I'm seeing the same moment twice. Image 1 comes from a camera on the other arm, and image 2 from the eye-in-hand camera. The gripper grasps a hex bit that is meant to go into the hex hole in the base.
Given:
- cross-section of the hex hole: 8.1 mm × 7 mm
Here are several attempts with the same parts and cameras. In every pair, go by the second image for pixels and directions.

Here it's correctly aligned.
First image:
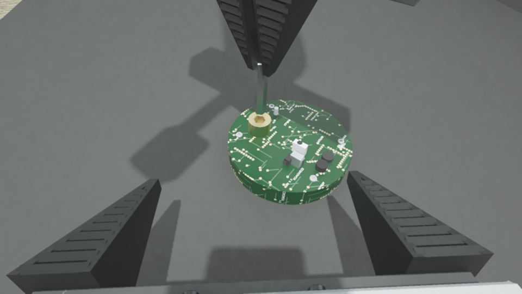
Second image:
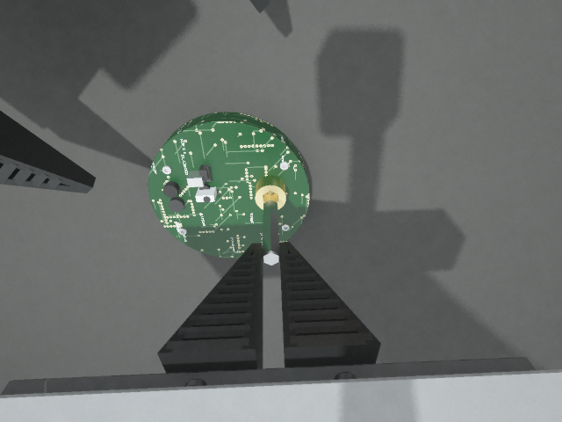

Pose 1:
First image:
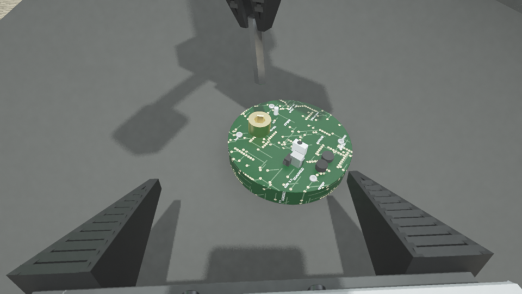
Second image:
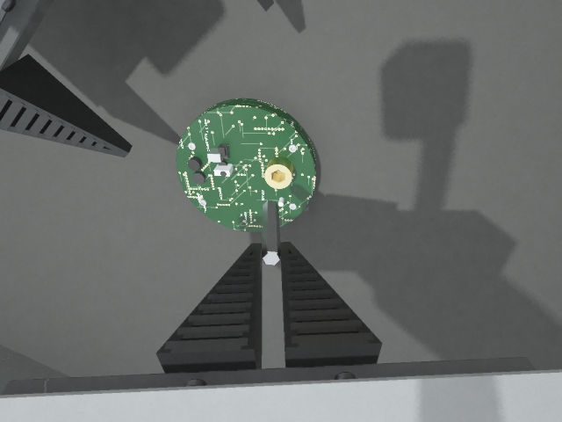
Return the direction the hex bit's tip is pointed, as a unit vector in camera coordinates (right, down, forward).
[-0.03, -0.56, 0.83]

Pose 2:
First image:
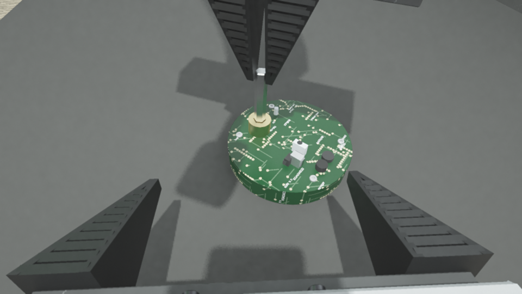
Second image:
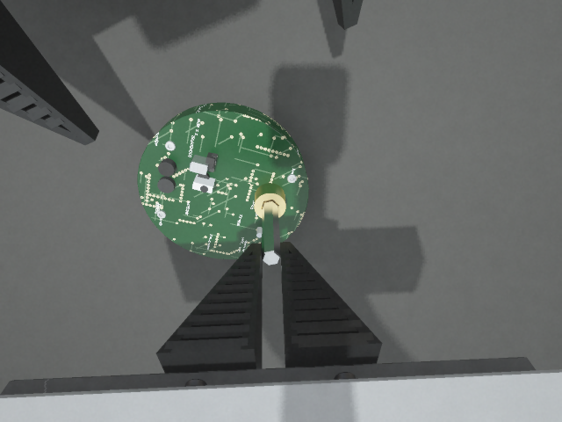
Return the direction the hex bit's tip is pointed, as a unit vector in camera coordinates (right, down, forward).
[-0.04, -0.54, 0.84]
